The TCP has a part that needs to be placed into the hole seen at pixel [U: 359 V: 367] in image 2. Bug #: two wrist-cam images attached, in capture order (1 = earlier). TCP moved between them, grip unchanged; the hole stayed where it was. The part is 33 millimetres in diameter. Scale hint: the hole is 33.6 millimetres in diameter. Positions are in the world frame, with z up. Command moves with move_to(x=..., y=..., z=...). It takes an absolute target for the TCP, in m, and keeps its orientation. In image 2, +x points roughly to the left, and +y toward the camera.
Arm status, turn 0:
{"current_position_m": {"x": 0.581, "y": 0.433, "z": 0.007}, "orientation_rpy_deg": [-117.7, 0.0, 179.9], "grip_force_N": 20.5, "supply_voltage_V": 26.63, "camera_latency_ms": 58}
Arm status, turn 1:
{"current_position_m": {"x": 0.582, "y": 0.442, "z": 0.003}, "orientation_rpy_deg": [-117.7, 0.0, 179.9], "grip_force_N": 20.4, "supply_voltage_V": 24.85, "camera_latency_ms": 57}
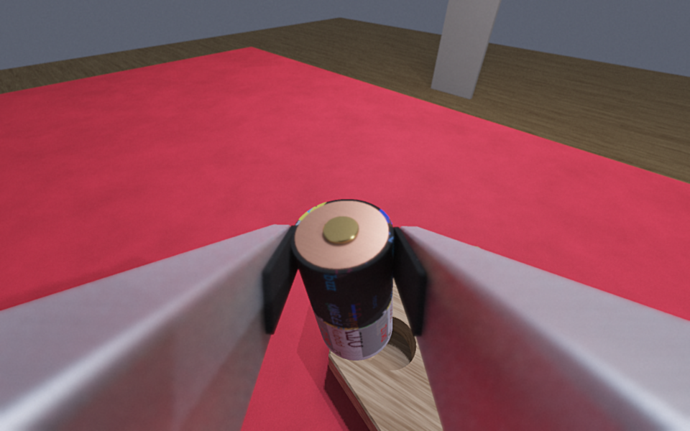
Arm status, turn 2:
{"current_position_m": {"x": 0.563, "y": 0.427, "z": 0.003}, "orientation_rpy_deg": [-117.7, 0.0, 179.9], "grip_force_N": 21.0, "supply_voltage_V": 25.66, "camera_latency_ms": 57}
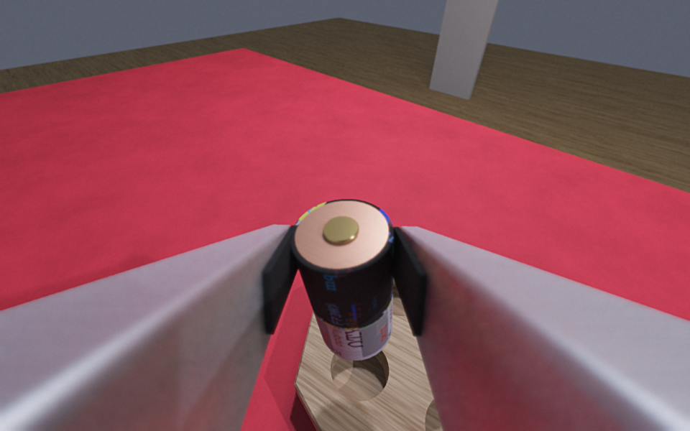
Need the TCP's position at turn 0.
{"x": 0.581, "y": 0.433, "z": 0.007}

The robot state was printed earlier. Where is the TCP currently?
{"x": 0.563, "y": 0.427, "z": 0.003}

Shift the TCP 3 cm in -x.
move_to(x=0.533, y=0.427, z=0.003)
